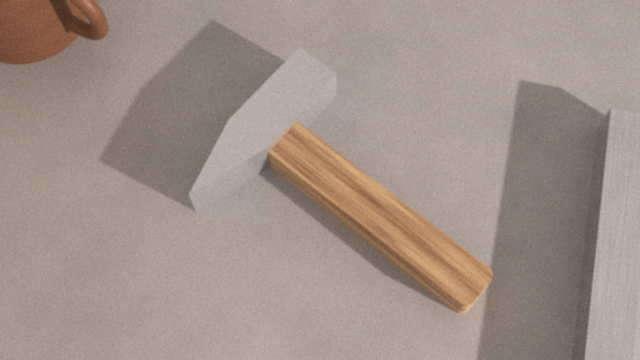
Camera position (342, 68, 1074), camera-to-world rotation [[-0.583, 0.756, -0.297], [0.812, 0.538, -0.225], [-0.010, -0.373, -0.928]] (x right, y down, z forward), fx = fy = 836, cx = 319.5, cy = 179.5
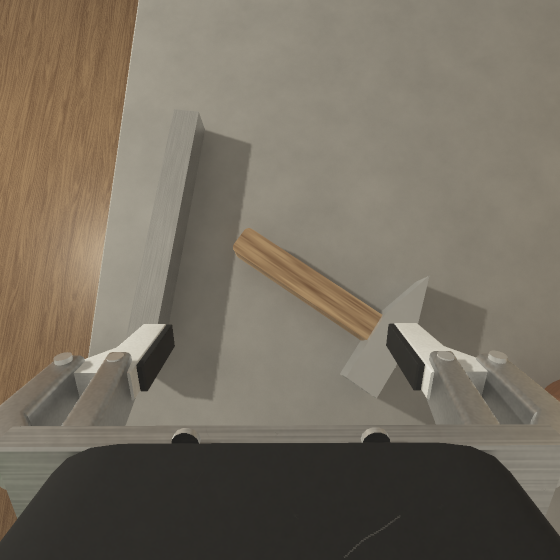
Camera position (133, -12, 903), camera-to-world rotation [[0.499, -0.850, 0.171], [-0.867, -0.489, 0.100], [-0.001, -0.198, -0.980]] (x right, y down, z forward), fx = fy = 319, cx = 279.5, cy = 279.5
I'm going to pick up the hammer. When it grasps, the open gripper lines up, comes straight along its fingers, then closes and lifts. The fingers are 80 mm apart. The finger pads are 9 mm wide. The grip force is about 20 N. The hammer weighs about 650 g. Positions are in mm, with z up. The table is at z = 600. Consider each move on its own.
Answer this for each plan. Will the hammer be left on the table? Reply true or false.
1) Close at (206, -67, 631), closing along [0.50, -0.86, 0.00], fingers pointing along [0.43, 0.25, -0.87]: true
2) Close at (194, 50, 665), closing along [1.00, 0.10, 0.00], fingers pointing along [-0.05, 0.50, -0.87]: true
